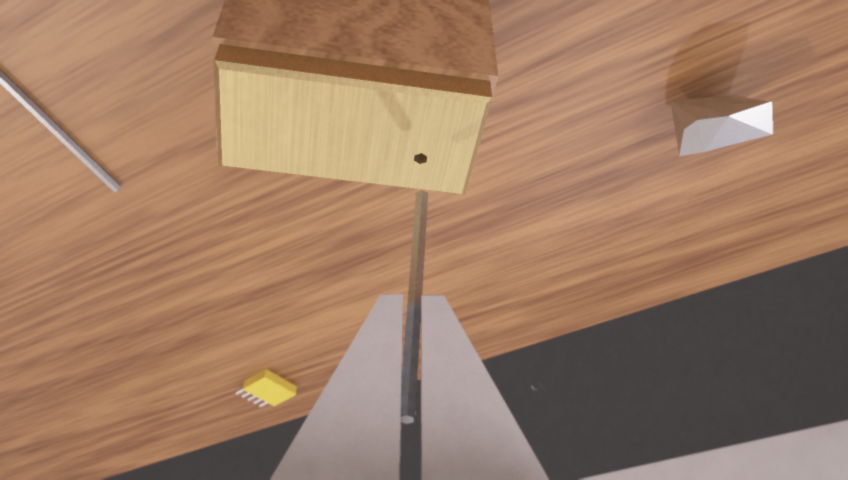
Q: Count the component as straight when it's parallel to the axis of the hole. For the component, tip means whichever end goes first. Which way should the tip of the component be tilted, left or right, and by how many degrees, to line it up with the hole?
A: Left, 2.7 degrees

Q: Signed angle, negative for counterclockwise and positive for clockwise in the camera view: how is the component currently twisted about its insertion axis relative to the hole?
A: -8.3°

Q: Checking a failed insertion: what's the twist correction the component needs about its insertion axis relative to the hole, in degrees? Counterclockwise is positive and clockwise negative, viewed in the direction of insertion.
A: -8.3°
